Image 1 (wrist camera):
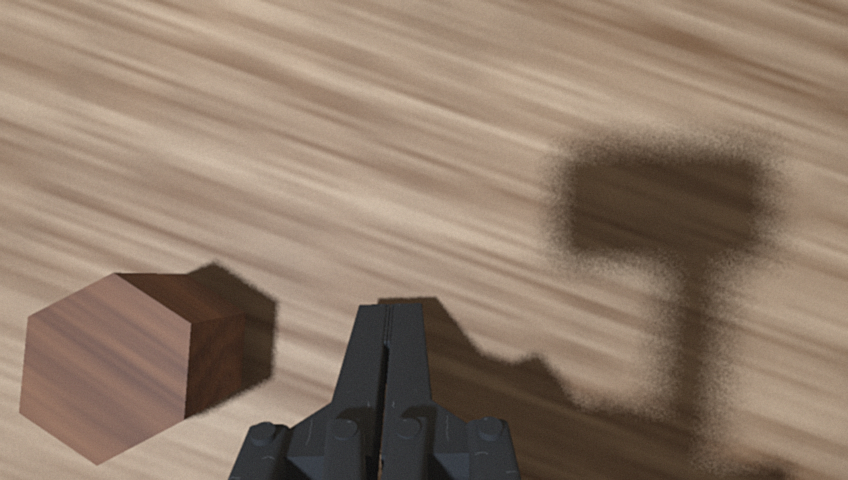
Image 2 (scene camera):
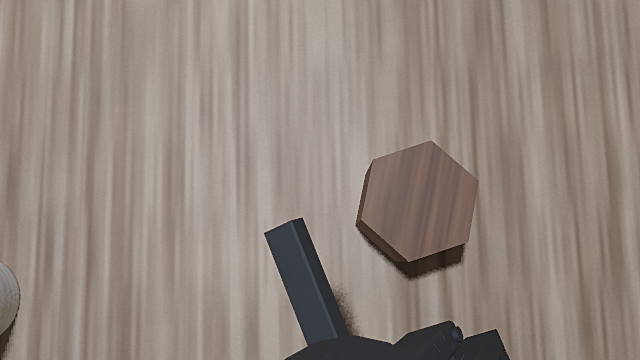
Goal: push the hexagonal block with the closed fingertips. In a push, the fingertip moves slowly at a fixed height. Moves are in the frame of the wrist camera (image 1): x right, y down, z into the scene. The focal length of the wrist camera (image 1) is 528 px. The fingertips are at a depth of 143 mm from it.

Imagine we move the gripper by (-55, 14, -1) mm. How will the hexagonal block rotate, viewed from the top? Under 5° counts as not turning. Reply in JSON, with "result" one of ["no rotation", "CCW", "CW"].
{"result": "CW"}

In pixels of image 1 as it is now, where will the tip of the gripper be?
(185, 375)

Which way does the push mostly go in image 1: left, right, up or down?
left
